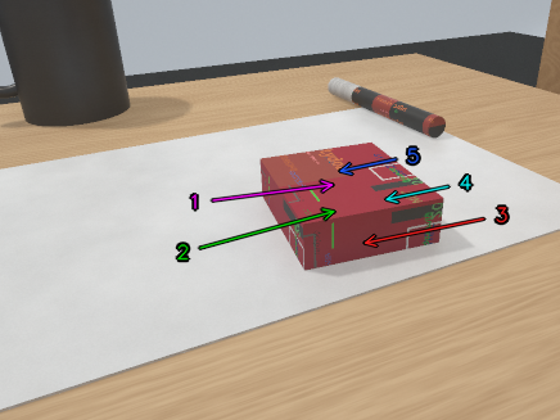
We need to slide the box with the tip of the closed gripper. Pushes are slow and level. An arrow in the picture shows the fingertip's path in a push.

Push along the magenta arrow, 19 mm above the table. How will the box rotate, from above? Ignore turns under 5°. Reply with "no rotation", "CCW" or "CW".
no rotation
